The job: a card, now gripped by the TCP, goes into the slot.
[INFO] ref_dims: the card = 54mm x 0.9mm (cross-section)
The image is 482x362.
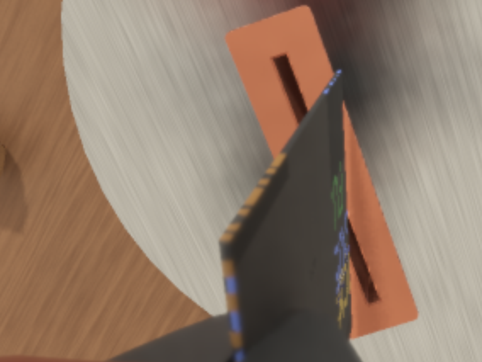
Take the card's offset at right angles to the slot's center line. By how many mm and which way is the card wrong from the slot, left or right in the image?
3 mm right
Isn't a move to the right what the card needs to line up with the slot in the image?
No
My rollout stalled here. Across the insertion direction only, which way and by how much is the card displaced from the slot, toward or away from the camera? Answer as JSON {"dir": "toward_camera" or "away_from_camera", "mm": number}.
{"dir": "away_from_camera", "mm": 1}
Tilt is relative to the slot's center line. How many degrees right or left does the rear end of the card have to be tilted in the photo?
4° right.
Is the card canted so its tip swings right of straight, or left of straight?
Right
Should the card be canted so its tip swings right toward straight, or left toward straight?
Left
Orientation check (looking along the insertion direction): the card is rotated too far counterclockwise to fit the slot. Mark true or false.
False
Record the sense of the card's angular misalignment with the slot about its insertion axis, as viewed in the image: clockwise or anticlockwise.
clockwise
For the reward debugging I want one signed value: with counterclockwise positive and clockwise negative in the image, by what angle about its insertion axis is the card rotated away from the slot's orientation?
-18°
